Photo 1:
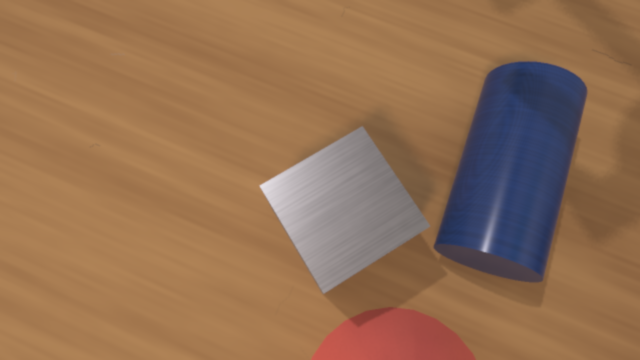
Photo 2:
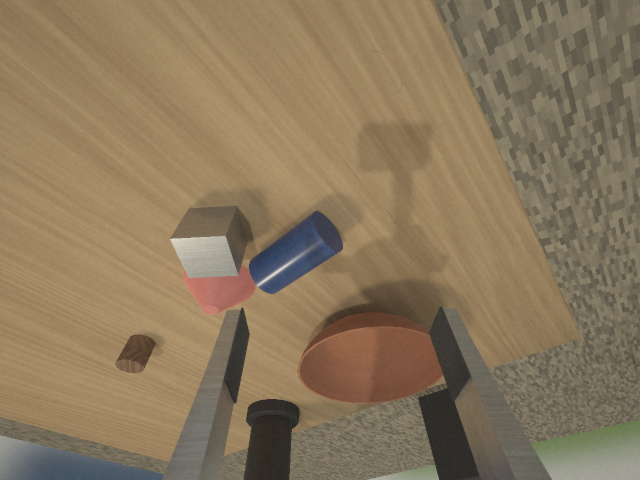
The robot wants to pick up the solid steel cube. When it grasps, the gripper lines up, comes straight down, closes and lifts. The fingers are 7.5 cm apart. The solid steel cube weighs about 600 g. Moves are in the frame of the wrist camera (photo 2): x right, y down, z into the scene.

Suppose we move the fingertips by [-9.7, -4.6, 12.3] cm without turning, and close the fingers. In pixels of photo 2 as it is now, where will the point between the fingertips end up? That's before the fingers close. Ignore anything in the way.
[211, 223]

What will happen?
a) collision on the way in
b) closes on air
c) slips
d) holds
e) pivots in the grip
d

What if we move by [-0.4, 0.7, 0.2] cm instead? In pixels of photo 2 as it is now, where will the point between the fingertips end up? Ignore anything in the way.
[330, 336]

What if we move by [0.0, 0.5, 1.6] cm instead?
[338, 323]

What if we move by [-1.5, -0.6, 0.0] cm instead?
[304, 306]

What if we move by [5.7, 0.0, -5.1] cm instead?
[602, 380]
